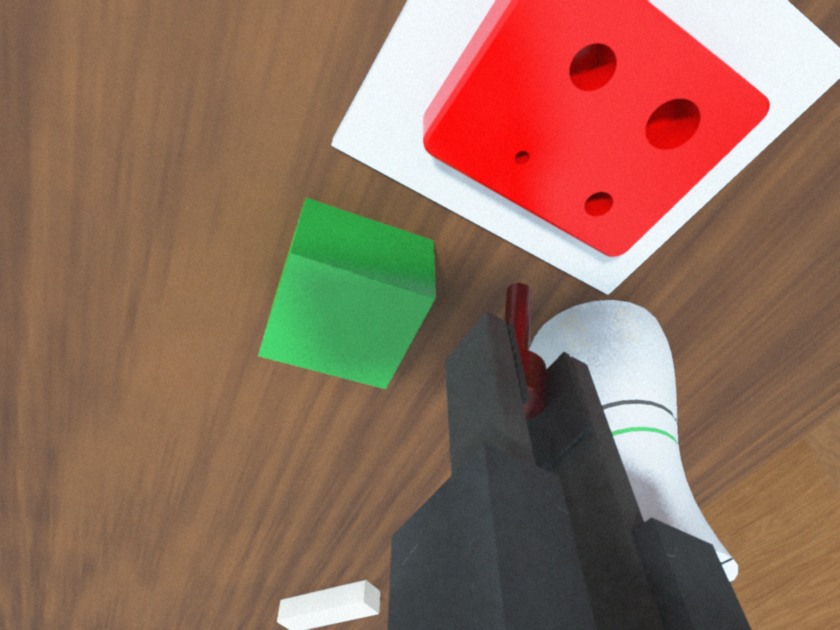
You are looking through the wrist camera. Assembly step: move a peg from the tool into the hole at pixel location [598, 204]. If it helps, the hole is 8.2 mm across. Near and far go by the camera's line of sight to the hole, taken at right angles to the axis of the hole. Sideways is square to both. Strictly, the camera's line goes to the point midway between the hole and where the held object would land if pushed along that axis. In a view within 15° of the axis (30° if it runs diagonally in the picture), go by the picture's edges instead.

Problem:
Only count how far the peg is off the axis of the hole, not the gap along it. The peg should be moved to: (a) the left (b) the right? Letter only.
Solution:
b
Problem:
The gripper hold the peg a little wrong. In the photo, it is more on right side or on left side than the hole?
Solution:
Left side
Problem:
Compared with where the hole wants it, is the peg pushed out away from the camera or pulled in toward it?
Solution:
Pushed out
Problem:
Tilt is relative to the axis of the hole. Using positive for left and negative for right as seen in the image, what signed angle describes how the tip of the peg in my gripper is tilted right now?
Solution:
-11°
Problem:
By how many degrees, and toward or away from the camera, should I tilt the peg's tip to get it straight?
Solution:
4 degrees, away from the camera.
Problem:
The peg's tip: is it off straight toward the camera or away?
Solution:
Toward, by 4°.
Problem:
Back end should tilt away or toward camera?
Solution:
toward
